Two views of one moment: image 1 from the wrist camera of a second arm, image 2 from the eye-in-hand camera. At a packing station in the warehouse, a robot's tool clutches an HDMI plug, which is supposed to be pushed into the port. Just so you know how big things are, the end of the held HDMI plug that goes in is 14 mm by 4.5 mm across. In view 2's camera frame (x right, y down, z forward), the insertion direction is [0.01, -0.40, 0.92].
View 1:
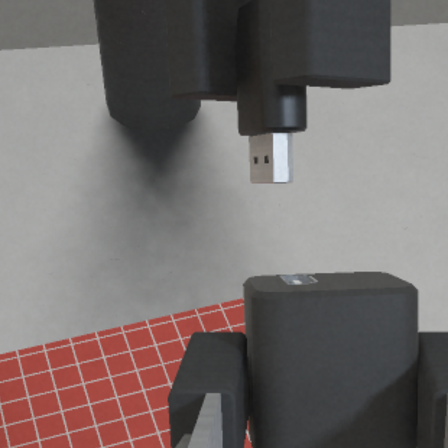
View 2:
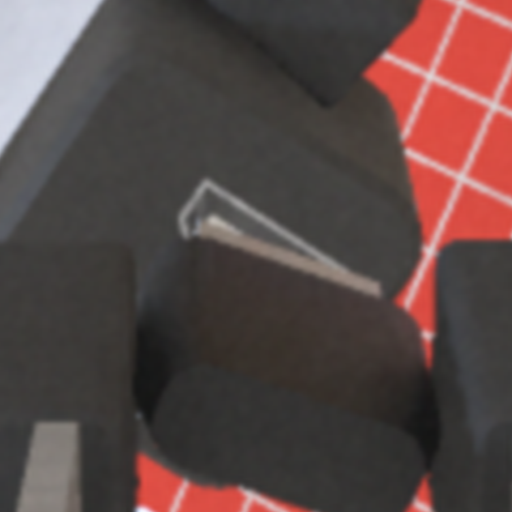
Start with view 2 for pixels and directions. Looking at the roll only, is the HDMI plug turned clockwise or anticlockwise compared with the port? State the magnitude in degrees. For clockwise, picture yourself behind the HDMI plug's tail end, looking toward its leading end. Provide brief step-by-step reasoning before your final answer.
Across its leading end, its midline runs from [188, 246] to [367, 309]
Matched to the port, that would run from [199, 226] to [356, 327]
So it's rolled about 14° anticlockwise
=> anticlockwise, 14°

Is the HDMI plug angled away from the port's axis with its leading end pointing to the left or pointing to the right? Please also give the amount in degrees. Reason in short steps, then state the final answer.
Leading end at [278, 277]
30 mm back along its center line: [288, 439]
If it were straight, that would be at [288, 439]
The difference has a component of 0.1 px to the left
At about 15.99 px/mm, that's 0.1 / 15.99 = 0.0 mm
Its tail end leans asin(0.0 / 30) = 0° that way
=> 0°

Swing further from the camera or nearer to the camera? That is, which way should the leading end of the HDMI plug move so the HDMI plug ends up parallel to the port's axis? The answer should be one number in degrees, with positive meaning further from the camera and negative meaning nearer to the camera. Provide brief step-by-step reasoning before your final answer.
If it were straight, the HDMI plug would be seen about 20° from end-on
It's seen about 20° from end-on
Its tail end leans 20 - 20 = 0°
=> 0

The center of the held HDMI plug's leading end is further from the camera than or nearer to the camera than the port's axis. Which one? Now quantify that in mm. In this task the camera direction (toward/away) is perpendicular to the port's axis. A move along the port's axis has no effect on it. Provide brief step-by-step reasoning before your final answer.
View 2: leading end at [278, 277], port at [264, 261]
View 1: leading end at [273, 183], port at [298, 279]
Let g be the gap along the axis, d the offset away from view 2's camera, and s the offset to the right in view 2
s ≈ 1.0 mm
In view 2 it looks 1.3 mm out along the axis: 0.33 g + 0.94 d - 0.01 s = 1.3
In view 1 it looks 18.0 mm out along the axis: 0.99 g + 0.08 d + 0.08 s = 18.0
Solving: g = 18.5 mm, d = -5.1 mm
=> nearer, 5.1 mm
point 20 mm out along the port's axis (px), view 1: [296, 174]
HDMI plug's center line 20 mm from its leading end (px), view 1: [269, 70]
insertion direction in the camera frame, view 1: [0.02, 0.97, 0.23]
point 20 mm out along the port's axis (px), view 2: [269, 351]
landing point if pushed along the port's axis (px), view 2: [273, 199]
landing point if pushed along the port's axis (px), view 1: [276, 281]

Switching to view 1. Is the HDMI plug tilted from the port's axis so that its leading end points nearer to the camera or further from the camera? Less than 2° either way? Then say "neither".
neither
